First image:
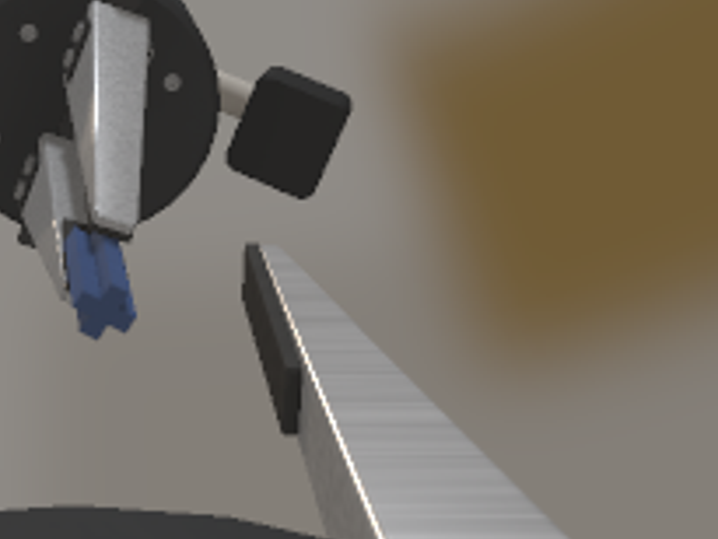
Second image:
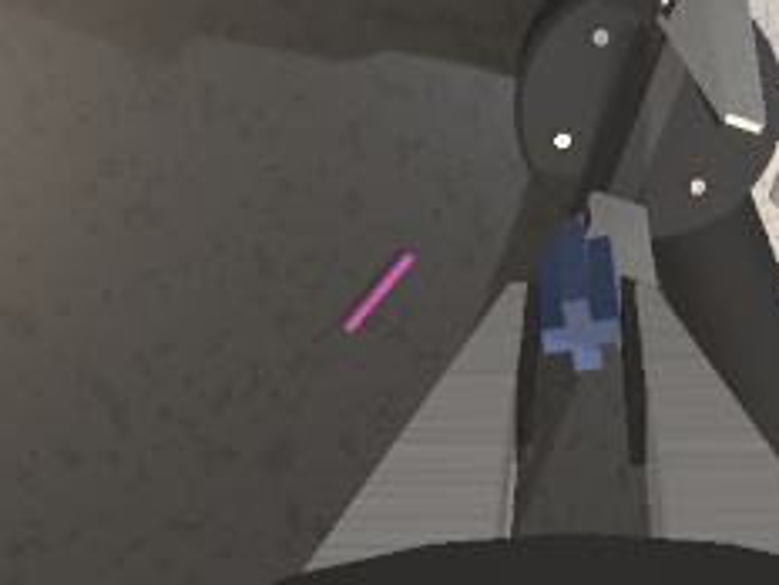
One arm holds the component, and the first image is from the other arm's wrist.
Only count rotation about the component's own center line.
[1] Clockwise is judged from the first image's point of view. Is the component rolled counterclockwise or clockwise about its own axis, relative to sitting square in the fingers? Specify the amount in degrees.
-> clockwise, 11 degrees
